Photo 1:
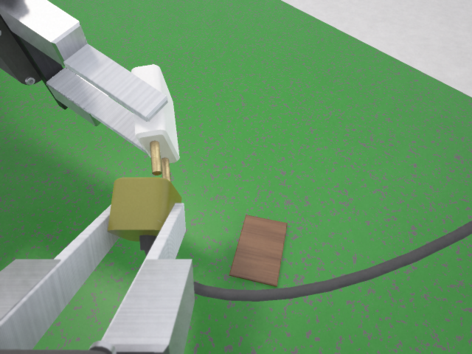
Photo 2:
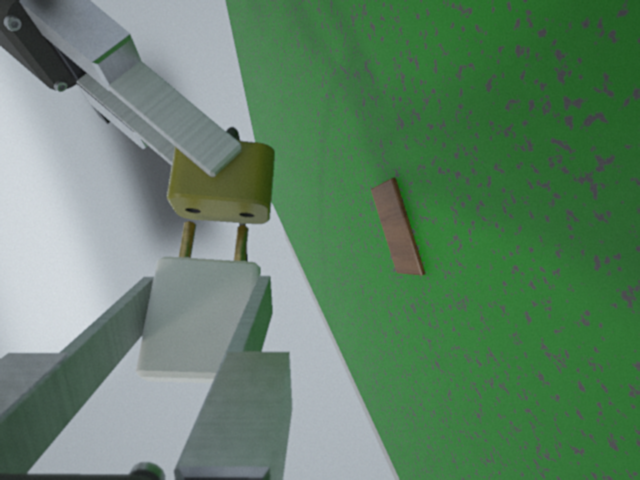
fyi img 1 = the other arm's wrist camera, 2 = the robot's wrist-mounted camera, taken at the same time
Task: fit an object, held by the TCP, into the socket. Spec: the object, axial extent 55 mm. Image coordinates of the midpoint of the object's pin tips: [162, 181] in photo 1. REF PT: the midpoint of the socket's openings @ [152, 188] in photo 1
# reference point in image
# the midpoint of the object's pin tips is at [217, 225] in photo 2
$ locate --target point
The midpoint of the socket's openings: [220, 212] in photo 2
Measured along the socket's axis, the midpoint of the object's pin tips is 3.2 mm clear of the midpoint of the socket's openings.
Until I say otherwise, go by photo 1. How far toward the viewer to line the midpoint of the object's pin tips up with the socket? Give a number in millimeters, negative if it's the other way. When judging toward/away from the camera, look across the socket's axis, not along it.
-3
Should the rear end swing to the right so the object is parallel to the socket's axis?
Yes
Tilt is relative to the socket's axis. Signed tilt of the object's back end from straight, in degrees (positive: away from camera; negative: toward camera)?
+3°
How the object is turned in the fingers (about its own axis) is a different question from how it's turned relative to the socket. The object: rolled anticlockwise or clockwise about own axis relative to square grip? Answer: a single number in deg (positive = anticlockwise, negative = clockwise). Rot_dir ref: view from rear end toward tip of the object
-10
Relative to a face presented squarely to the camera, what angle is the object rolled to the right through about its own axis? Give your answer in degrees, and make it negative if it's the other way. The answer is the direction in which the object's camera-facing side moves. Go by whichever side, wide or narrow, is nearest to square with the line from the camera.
-12
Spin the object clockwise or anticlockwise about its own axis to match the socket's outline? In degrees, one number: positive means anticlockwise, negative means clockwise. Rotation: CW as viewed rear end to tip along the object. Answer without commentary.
0
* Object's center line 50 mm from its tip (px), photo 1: [154, 93]
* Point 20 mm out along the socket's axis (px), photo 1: [156, 149]
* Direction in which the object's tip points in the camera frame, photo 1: [0.17, 0.92, -0.35]
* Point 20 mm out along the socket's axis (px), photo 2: [213, 267]
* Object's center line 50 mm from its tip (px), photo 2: [198, 365]
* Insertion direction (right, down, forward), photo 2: [0.04, -0.96, 0.28]
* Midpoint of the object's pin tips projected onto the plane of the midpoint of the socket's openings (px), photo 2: [218, 216]
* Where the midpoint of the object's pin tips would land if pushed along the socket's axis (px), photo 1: [162, 187]
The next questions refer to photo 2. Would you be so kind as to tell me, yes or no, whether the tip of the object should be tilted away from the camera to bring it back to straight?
No
